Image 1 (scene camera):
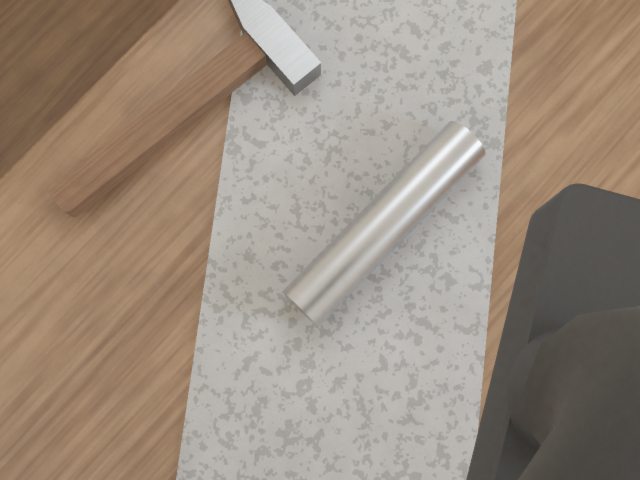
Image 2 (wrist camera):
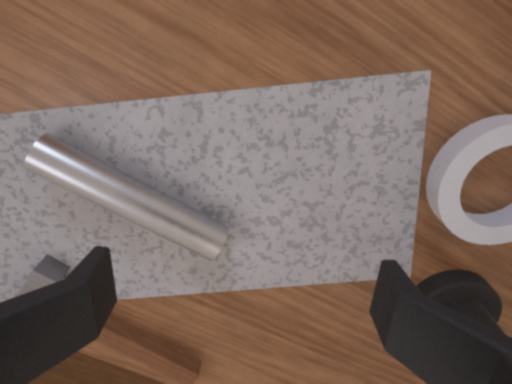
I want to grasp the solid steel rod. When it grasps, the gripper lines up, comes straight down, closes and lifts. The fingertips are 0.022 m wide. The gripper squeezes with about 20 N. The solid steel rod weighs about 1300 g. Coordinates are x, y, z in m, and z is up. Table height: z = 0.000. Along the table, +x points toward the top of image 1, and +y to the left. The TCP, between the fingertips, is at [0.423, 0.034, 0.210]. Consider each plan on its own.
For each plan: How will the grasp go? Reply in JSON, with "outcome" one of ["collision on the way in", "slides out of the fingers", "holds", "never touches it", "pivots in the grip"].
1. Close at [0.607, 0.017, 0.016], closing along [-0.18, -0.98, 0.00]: {"outcome": "slides out of the fingers"}
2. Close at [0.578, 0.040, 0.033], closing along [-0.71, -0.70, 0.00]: {"outcome": "slides out of the fingers"}
